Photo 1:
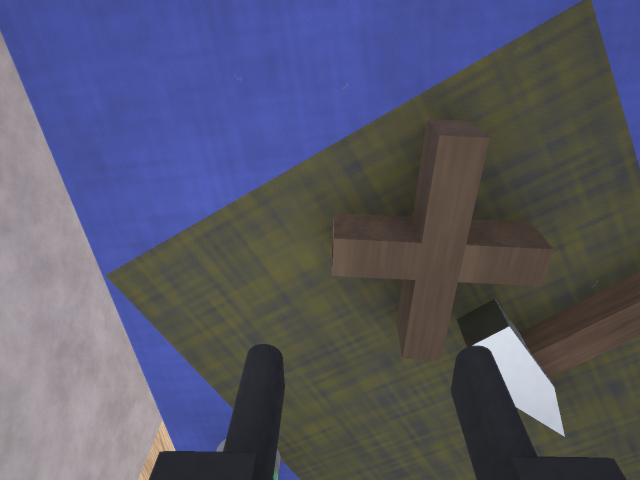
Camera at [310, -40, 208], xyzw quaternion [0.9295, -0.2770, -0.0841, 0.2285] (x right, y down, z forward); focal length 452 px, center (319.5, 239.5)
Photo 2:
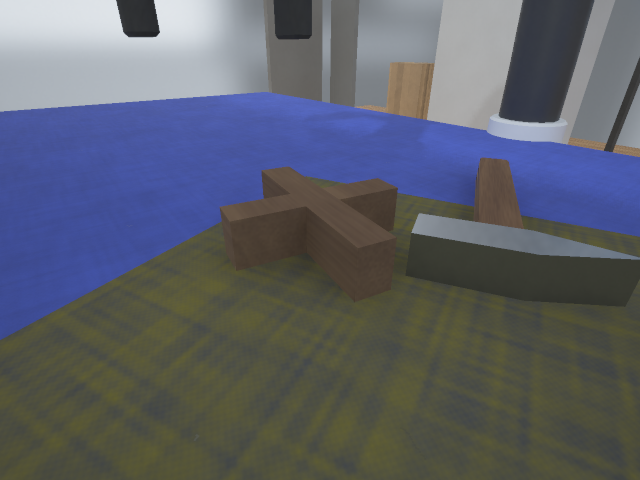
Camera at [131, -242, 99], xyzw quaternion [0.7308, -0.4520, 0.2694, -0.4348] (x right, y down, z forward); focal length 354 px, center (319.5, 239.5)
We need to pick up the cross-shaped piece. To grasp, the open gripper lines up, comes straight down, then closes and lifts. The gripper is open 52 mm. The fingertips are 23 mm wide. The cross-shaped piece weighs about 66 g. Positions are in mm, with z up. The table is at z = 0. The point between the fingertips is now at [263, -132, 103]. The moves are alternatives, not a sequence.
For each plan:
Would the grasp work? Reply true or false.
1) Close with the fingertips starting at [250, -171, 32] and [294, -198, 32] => false
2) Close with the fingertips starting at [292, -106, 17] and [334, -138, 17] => true
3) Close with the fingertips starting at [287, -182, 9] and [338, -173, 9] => false
